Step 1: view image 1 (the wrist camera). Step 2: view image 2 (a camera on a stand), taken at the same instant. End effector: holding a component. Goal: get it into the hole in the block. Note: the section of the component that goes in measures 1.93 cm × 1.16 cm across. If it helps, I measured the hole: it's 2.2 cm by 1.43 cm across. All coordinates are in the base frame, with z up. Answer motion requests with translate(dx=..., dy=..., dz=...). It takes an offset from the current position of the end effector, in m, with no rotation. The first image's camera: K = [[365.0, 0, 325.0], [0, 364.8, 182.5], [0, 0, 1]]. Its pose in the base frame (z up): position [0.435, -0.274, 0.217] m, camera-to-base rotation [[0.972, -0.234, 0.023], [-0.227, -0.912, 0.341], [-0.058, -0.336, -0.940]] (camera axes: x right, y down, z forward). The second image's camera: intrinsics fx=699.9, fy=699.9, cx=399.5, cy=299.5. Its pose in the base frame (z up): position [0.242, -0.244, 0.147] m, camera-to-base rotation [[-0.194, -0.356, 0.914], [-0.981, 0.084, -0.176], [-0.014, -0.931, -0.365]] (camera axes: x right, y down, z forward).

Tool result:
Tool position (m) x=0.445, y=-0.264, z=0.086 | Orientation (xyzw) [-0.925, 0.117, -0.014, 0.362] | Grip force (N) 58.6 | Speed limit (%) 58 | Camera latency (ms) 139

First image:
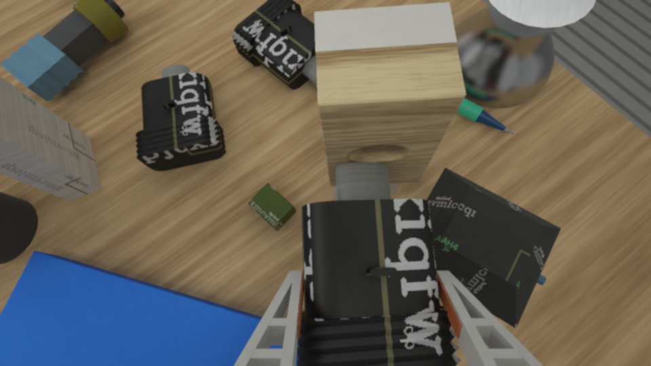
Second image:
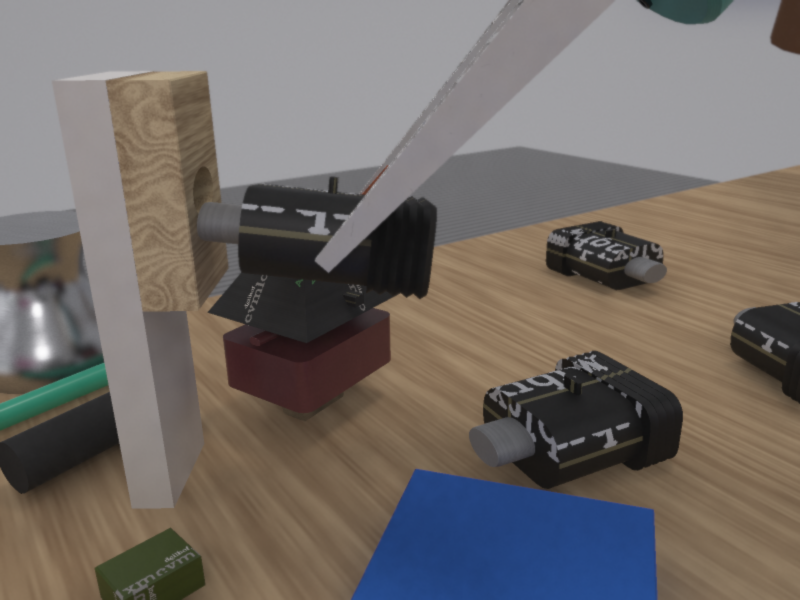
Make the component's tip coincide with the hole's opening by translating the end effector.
translate(dx=0.006, dy=0.000, dz=0.008)
